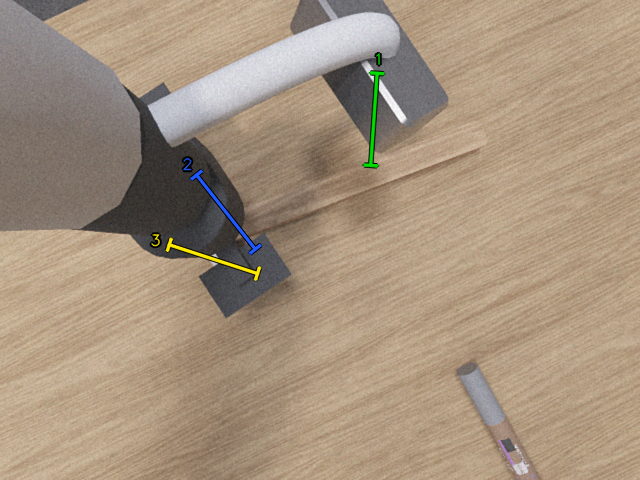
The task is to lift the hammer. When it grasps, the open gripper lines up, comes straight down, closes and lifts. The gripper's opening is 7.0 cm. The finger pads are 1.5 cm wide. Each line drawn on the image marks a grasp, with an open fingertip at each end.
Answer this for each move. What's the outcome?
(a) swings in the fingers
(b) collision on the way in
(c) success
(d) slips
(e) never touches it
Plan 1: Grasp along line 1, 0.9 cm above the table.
b
